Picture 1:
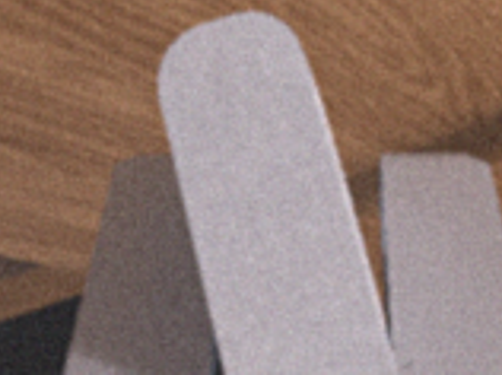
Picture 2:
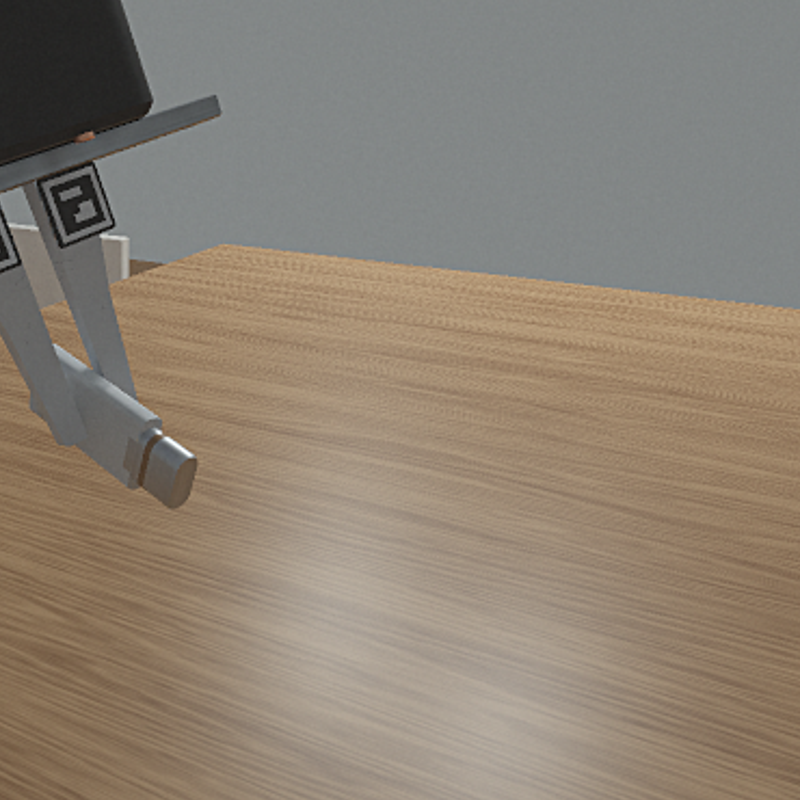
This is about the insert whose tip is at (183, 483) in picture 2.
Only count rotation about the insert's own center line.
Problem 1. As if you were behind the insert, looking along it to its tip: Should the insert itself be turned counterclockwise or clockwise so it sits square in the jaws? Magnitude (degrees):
Clockwise, 17°
